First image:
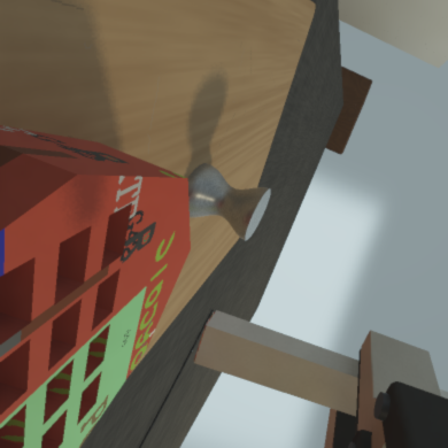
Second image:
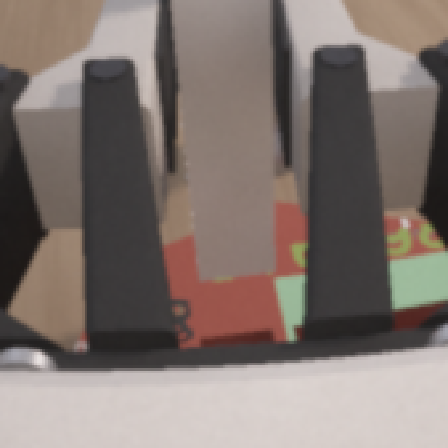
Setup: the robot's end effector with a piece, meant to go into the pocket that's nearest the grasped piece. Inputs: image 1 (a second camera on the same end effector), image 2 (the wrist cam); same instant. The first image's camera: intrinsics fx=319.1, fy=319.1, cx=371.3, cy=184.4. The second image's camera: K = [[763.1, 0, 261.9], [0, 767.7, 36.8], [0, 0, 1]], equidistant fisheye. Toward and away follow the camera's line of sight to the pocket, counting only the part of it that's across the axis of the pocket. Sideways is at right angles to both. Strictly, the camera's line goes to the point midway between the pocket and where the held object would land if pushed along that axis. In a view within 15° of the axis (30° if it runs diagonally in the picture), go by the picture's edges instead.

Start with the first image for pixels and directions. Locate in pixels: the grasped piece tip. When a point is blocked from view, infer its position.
[204, 336]
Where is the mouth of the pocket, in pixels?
[105, 299]
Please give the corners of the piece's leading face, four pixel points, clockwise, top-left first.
[214, 311], [202, 346], [193, 360], [205, 324]
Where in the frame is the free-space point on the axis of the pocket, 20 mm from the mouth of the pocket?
[175, 323]
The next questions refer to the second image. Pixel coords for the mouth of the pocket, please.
[238, 346]
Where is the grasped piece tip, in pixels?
[235, 267]
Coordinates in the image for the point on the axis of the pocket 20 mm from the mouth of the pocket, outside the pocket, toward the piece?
[234, 293]
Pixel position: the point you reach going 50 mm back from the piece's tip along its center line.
[223, 67]
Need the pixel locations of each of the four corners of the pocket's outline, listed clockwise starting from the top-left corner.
[199, 338], [272, 328], [277, 353], [202, 363]
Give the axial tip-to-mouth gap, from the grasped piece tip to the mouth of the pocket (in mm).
28.7 mm
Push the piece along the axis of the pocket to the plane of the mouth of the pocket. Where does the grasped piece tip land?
[240, 347]
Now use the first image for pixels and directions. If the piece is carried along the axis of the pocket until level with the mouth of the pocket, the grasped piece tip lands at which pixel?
[104, 302]
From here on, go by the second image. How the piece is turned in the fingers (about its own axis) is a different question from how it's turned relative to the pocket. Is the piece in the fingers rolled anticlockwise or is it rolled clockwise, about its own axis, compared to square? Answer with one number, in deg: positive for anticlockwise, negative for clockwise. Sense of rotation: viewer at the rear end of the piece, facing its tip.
5
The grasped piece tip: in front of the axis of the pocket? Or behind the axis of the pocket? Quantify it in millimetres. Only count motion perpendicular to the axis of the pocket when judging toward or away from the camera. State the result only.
In front, 0.3 mm
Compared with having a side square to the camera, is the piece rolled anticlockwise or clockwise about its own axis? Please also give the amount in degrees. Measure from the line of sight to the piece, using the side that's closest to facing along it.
Anticlockwise, 5°
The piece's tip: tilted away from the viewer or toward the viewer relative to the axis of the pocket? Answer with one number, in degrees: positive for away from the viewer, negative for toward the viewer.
0
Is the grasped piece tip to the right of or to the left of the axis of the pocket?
Right
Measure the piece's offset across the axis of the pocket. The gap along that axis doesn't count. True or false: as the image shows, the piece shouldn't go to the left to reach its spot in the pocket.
False
